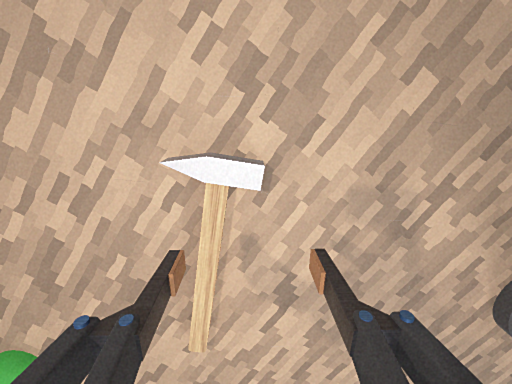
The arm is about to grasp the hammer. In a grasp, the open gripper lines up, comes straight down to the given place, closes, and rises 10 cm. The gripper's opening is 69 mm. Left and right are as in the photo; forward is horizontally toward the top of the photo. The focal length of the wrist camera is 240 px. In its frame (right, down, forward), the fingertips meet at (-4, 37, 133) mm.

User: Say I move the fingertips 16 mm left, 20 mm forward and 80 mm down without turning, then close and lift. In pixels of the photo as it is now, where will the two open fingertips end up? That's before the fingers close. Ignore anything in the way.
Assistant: (187, 183) and (269, 183)

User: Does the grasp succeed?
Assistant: Yes.
